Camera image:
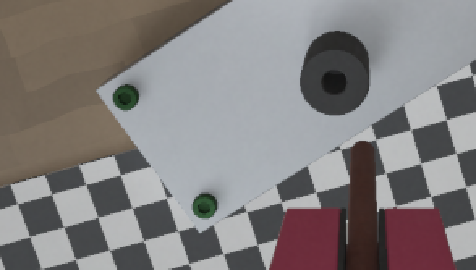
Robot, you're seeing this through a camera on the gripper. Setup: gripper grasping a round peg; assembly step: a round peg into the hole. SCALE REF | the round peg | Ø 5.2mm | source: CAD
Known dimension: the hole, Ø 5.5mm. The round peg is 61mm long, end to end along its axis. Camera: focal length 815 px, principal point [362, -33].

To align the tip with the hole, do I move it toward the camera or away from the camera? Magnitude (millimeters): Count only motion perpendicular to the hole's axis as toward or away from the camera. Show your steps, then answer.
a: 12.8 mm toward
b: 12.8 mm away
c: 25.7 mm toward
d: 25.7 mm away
Tip at [362, 151], hole at [334, 82]
Gap along the axis ≈ 7.1 mm
Pushed straight in, it lands at [362, 140]
Its miss has a component of 56.1 px away from the camera
Scale that way ≈ 4.38 px/mm
Offset = 56.1 / 4.38 = 12.8 mm
Answer: a
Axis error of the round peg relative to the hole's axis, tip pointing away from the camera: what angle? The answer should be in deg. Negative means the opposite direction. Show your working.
Tip at [362, 151]
30 mm back along its center line: [362, 214]
If it were straight, that would be at [362, 214]
The difference has a component of 0.0 px toward the camera
At about 5.38 px/mm, that's 0.0 / 5.38 = 0.0 mm
Its back end leans asin(0.0 / 30) = 0° that way
Answer: 0
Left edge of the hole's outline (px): [322, 81]
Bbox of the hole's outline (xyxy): [322, 70, 347, 94]
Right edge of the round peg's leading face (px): [374, 152]
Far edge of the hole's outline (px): [334, 94]
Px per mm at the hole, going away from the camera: 4.4
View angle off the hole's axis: 16°
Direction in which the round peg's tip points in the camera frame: [0.00, -0.14, 0.99]
